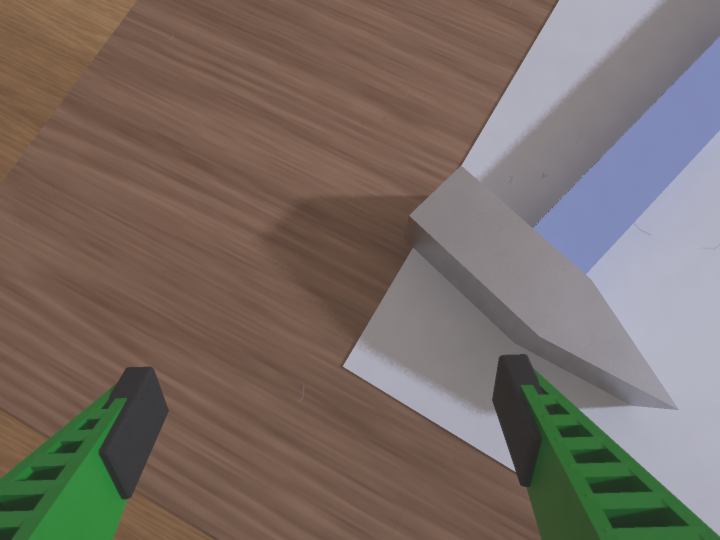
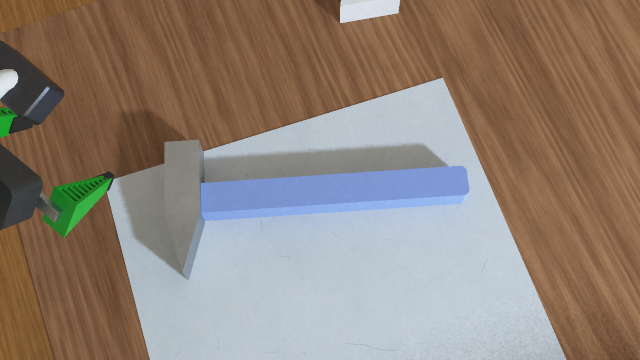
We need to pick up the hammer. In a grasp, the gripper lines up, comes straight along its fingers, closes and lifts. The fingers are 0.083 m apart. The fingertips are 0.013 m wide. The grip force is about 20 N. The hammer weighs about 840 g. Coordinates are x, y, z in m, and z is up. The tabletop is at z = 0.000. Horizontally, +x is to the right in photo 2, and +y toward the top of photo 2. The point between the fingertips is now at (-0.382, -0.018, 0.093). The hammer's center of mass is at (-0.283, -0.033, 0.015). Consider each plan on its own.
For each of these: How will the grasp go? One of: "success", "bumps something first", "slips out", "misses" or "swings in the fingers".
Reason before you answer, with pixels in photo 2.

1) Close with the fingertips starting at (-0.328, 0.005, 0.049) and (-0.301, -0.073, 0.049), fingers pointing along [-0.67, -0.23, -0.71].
Open fingertips: (148, 143) and (173, 228)
Their height above the table: 0.049 m
Way in: clear.
Between the pads: nothing. They close 0.019 m to the side of it.
Answer: misses

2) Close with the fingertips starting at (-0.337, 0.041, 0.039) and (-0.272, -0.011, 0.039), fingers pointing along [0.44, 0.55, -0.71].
Open fingertips: (143, 112) and (211, 164)
Their height above the table: 0.039 m
Way in: clear.
Between the pads: nothing. They close 0.004 m to the side of it.
Answer: misses
